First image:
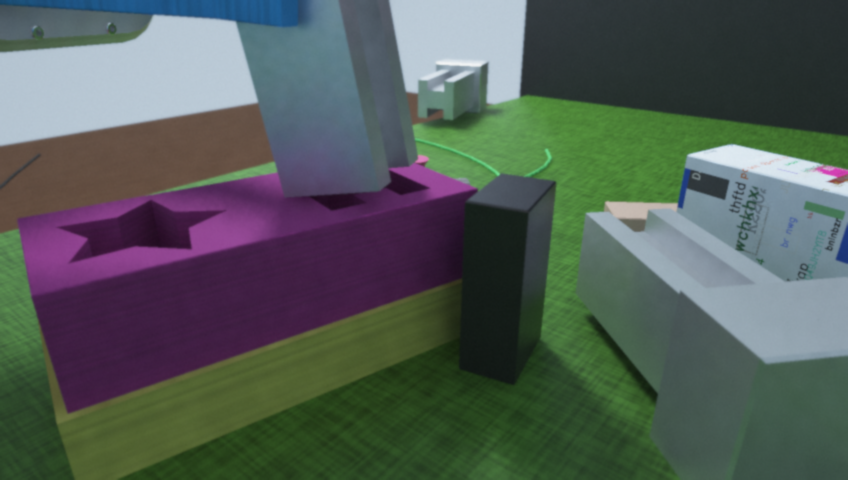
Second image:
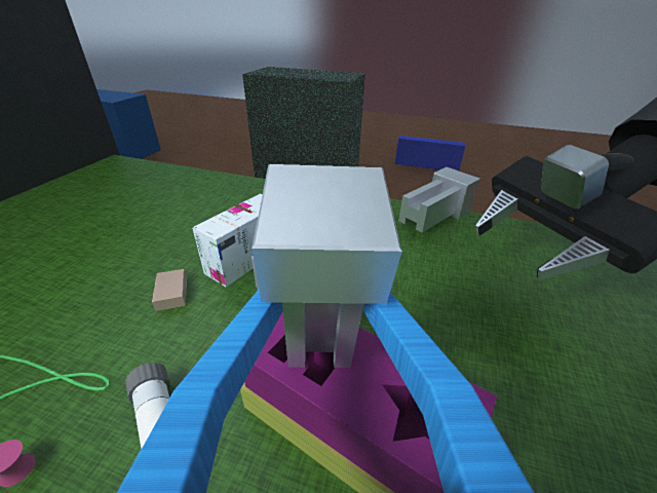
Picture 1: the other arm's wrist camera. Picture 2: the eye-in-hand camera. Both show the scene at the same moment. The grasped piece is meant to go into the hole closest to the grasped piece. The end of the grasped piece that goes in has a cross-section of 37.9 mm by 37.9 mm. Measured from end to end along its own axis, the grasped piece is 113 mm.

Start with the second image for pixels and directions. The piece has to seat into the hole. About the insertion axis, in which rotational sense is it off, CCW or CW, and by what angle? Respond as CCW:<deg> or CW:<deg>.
CCW:34.5
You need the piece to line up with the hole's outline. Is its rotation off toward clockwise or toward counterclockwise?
It's off toward counterclockwise.
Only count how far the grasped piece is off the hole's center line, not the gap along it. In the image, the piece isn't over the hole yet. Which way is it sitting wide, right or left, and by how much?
Right, 4.3 mm
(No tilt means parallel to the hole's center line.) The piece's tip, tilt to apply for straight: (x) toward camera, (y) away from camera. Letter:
x
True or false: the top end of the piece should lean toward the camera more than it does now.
False
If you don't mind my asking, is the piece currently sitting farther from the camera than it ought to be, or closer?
farther
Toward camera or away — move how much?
1.8 mm toward the camera.
